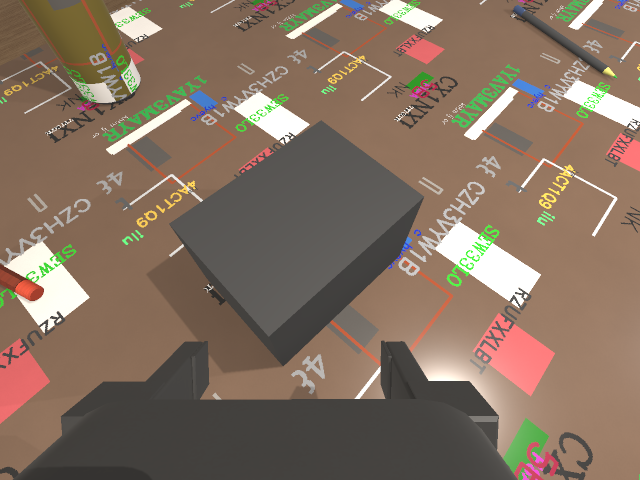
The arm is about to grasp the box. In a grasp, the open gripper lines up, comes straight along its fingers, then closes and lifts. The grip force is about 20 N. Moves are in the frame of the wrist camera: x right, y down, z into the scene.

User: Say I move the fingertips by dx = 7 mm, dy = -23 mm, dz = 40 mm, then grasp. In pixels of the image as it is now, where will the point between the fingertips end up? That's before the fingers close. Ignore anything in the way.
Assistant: [315, 289]

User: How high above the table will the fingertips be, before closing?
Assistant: 56 mm

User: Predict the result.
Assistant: A finger hits the box on the way in.

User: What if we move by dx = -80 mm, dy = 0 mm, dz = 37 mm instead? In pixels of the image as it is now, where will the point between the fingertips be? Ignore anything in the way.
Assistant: [138, 336]

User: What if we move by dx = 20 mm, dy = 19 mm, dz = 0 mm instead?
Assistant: [344, 411]
